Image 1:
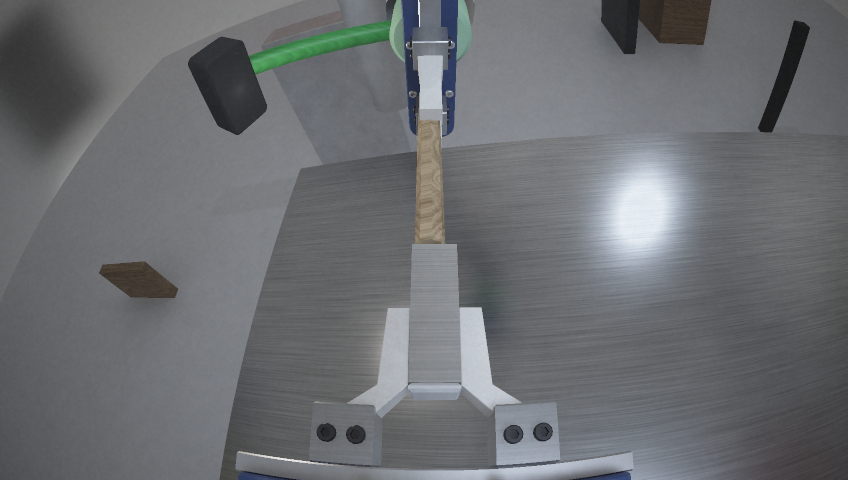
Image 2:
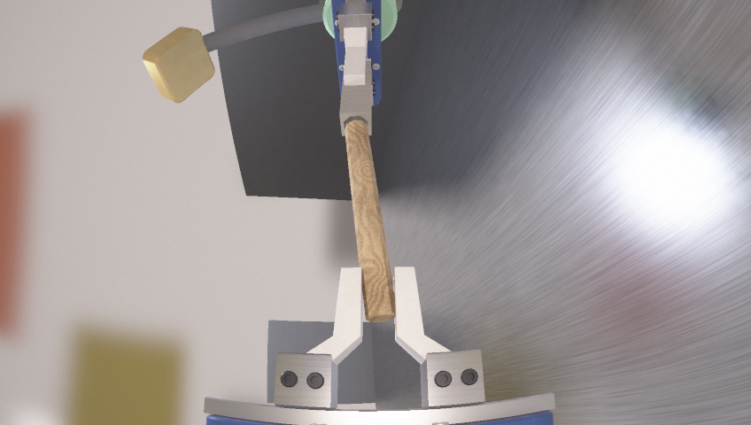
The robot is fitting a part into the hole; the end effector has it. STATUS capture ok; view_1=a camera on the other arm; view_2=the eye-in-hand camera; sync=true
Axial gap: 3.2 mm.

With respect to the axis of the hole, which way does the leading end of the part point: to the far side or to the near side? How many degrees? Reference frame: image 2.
Far side, 1 degree
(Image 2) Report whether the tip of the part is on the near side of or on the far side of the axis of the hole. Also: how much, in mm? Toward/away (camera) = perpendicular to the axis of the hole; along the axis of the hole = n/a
Near side, 1.5 mm
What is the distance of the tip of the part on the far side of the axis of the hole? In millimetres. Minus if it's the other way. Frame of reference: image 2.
-1.5
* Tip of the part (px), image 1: (430, 247)
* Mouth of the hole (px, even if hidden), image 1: (434, 255)
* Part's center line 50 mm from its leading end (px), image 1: (429, 156)
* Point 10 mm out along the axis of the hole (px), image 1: (434, 230)
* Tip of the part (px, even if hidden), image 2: (355, 127)
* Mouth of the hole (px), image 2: (355, 124)
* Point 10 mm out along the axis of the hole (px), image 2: (355, 140)
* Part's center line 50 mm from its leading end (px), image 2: (368, 218)
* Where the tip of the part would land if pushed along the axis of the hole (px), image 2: (356, 122)
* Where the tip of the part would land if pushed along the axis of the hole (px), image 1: (430, 255)
